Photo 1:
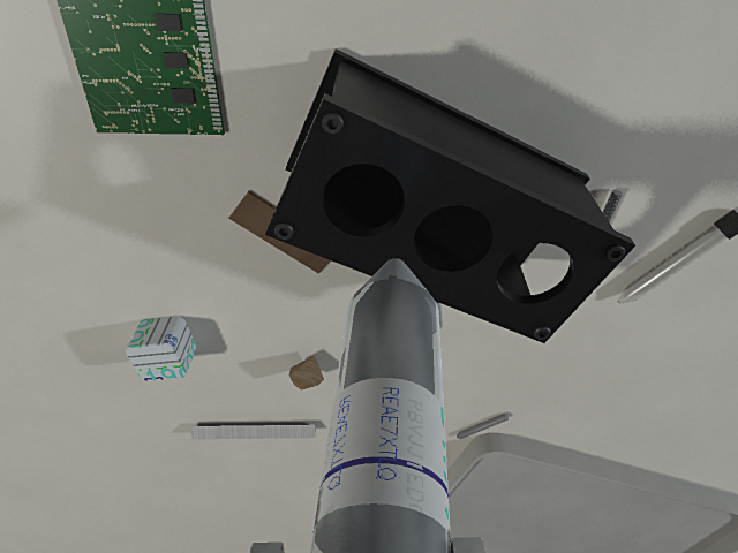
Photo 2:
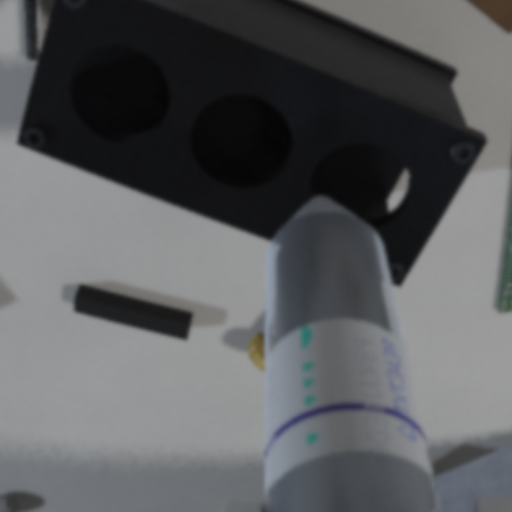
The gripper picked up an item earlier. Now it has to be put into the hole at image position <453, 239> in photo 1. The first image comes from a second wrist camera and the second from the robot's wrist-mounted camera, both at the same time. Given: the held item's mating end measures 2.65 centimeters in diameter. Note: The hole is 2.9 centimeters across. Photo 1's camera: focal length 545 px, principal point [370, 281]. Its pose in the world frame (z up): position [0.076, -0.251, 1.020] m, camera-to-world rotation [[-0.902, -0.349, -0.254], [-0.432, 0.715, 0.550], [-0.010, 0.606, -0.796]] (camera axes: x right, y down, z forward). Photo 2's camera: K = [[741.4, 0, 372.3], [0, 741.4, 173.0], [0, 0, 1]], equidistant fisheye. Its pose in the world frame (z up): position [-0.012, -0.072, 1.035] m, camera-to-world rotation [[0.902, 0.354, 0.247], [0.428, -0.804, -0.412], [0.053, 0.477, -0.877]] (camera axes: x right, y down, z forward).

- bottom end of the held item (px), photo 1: [395, 266]
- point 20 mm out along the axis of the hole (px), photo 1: [459, 272]
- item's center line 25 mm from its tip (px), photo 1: [392, 318]
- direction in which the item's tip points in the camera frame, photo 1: [0.07, -0.61, 0.79]
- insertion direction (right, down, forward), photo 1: [0.01, -0.61, 0.80]
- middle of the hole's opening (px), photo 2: [241, 142]
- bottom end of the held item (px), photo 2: [320, 207]
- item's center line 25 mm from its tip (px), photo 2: [326, 265]
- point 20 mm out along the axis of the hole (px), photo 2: [232, 177]
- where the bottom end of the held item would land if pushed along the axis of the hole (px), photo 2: [321, 160]
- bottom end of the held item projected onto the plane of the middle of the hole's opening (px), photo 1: [393, 225]

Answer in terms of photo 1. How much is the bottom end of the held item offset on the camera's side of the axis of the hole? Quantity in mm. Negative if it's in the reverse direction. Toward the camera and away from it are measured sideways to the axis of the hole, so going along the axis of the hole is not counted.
9.8

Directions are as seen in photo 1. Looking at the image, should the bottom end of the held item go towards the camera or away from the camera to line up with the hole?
away

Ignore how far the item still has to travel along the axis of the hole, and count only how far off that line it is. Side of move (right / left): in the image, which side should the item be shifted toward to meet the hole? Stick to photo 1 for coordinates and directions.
Right

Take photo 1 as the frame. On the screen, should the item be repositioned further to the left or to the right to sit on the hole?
It should be repositioned further to the right.

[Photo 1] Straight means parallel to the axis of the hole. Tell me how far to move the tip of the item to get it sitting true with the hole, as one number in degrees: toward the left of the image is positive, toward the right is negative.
3.3°

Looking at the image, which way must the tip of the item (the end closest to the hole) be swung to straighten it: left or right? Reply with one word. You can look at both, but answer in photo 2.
right

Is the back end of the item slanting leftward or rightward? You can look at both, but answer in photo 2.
It slants rightward.
